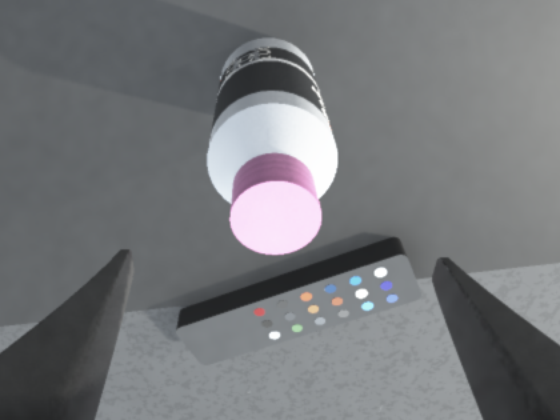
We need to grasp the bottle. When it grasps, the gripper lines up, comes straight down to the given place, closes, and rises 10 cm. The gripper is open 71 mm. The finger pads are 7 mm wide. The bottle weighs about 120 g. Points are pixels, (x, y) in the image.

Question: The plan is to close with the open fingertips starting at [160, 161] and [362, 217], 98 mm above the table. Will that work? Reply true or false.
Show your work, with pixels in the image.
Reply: Way in: clear.
The fingers overlap it by 15 mm from their tips.
Width at the pads: 27 mm
Once gripped, the pads press on it head-on.
Weight: about 120 g
Center of mass: [270, 126], 0 mm horizontally from the middle of where it's gripped
The pads can hold that.
Answer: true
